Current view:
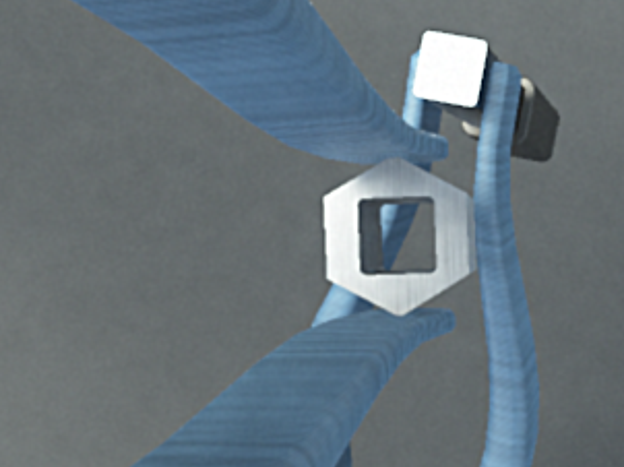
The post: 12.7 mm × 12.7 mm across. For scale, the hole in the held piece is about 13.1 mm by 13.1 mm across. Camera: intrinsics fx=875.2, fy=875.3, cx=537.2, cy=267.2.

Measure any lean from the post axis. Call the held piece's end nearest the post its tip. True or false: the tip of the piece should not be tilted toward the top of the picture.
False

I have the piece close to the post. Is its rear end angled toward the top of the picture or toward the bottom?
Top

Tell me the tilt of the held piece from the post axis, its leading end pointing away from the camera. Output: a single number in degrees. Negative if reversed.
8

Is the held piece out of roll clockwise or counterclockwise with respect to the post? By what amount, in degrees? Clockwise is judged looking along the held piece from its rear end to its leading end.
13 deg counterclockwise
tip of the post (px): [450, 68]
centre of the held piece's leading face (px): [415, 236]
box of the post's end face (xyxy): [413, 31, 486, 105]
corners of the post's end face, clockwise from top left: [425, 31], [486, 42], [474, 105], [413, 94]
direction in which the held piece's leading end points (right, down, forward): [-0.02, -0.03, 1.00]
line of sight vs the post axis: 17 deg
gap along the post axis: 3 mm
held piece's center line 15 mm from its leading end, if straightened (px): [392, 237]
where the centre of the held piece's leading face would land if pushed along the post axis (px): [419, 236]
